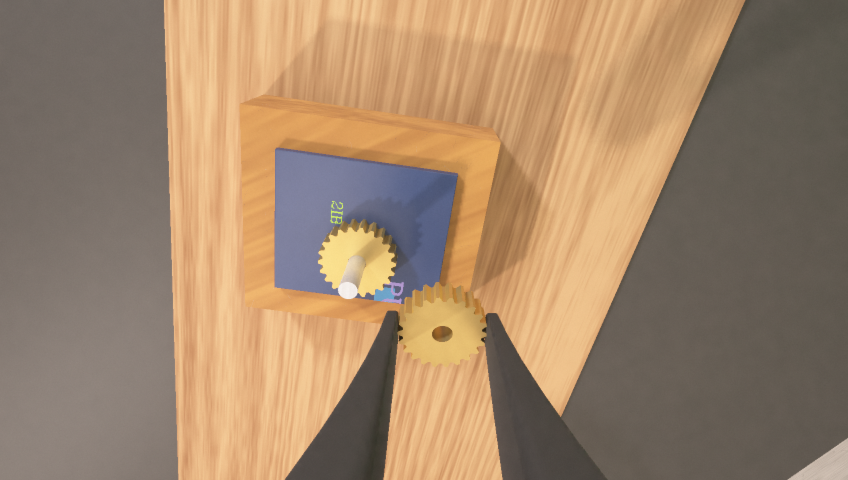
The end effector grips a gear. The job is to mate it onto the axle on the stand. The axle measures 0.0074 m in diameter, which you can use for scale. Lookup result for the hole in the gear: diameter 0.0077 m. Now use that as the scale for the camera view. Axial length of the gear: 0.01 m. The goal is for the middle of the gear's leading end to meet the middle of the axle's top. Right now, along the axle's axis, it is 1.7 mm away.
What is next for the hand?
Swing the gear's back end 2° left and 5° to the near side, pivoting on its leading end. Shift the gear 36.7 mm left and 5.0 mm to the near side. Then push it straight on.

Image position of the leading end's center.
[441, 317]

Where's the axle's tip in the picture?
[347, 290]

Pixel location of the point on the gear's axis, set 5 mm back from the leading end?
[441, 325]

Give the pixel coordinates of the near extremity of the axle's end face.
[348, 282]

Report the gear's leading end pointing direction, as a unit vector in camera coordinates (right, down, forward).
[-0.01, -0.51, 0.86]

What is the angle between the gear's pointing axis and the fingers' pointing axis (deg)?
6°

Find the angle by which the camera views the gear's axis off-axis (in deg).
39°

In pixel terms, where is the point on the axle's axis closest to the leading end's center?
[347, 292]

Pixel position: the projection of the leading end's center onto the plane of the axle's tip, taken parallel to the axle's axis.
[441, 315]
